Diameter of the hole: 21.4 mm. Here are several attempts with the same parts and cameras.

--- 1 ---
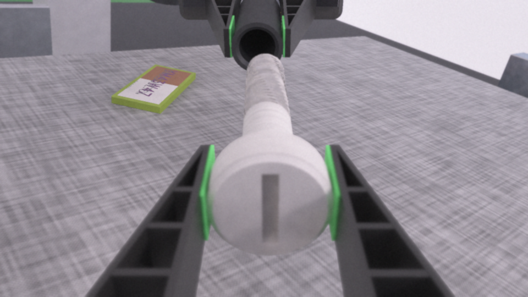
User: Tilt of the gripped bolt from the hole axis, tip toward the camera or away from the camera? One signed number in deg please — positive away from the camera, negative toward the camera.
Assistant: +2
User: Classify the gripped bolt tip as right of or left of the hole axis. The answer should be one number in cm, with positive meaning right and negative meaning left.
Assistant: +0.5

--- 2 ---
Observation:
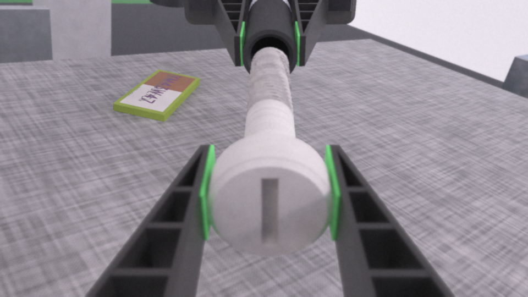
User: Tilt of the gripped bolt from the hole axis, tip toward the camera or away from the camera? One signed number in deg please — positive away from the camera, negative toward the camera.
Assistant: 0
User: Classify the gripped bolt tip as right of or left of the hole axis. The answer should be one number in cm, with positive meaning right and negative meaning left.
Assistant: 0.0

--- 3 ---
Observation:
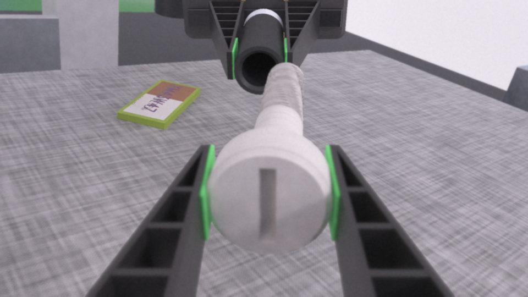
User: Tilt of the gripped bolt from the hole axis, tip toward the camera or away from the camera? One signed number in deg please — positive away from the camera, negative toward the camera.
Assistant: +4
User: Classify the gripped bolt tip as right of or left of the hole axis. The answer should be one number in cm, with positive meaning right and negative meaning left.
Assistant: +1.5
